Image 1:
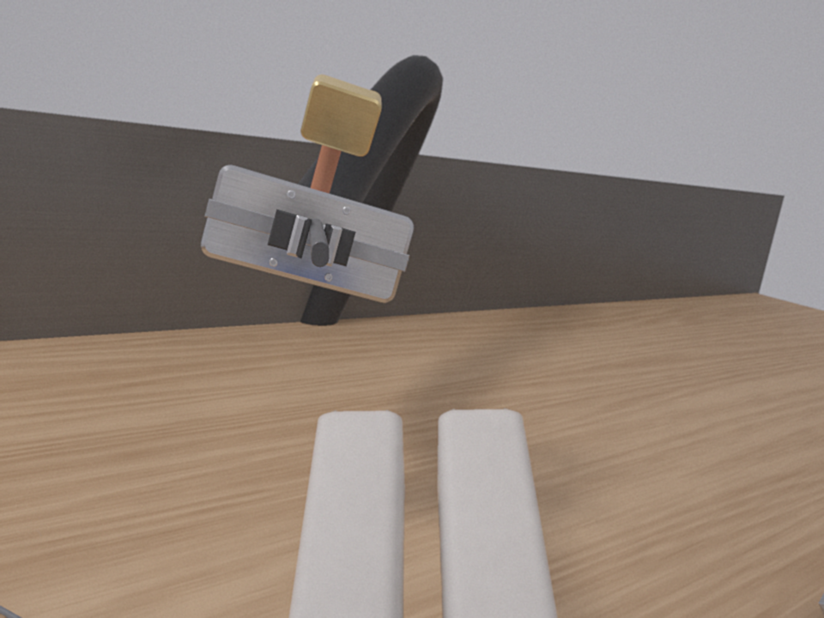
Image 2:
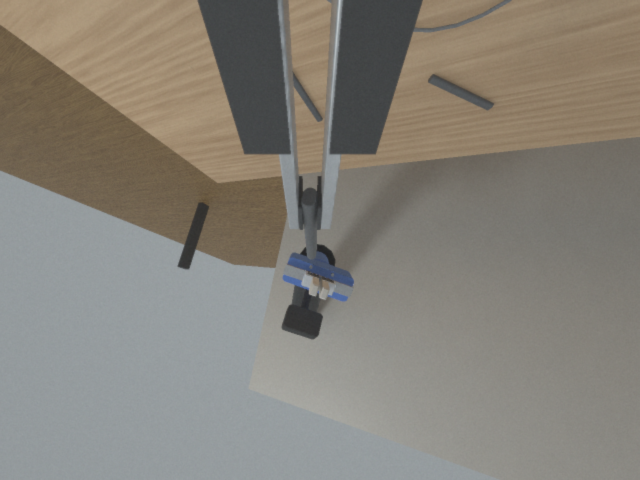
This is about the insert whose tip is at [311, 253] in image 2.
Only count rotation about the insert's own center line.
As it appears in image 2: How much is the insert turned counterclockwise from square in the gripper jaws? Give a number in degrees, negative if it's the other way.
-13.4

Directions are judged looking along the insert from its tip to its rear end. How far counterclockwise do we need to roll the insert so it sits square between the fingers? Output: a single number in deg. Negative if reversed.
-13.4

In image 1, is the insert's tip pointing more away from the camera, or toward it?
toward
